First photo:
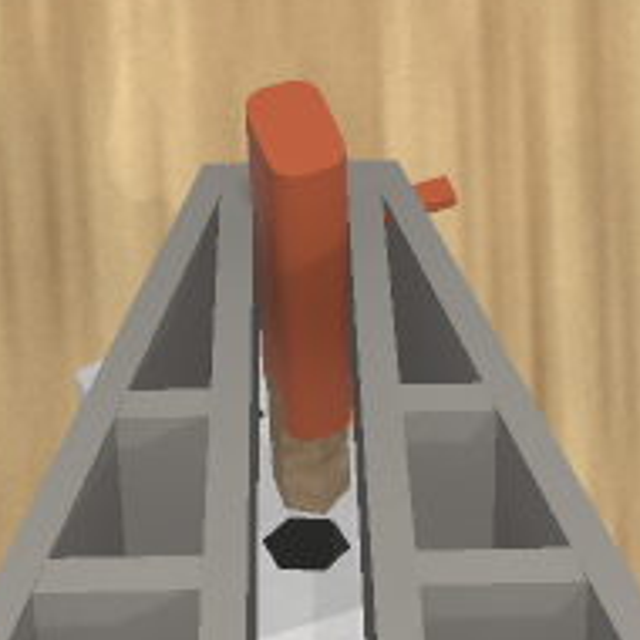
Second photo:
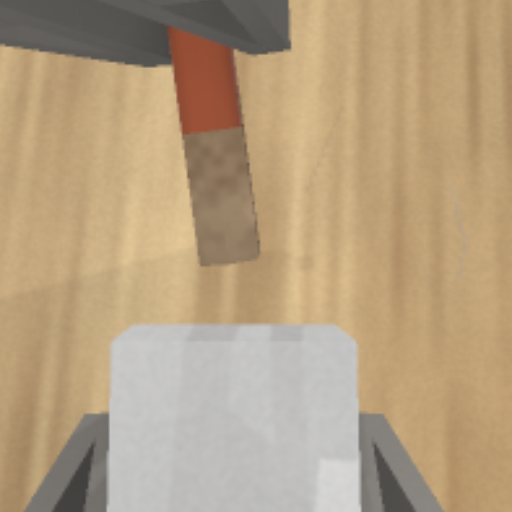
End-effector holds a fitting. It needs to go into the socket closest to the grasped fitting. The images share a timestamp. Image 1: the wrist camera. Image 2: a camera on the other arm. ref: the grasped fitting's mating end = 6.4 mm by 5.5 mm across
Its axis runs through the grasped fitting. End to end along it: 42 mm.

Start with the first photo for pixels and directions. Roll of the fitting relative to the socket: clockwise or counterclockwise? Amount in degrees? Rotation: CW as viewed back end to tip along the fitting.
4° clockwise
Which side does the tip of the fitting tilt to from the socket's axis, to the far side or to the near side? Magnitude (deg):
19° to the far side
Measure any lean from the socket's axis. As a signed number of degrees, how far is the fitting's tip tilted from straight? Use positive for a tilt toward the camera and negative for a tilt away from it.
-19°
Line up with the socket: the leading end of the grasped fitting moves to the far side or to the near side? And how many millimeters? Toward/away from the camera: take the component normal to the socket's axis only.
1.5 mm to the far side
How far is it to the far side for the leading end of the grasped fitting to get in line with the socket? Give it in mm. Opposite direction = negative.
1.5
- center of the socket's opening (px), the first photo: [306, 543]
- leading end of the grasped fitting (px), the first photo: [311, 483]
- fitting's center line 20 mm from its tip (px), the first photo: [304, 327]
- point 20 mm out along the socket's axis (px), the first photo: [300, 332]
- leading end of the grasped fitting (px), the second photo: [230, 260]
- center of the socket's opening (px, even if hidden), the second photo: [230, 339]
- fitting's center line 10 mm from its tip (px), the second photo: [216, 152]
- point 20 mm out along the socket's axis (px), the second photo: [231, 128]
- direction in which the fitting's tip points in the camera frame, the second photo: [0.13, 0.99, 0.01]
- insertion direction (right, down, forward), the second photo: [0.00, 0.95, -0.30]
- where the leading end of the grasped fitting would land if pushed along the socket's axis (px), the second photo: [230, 336]
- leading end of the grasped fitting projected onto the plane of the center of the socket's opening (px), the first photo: [313, 555]
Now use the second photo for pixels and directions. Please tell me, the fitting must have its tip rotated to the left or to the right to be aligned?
To the left.
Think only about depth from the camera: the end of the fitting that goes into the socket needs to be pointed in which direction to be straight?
Toward the camera
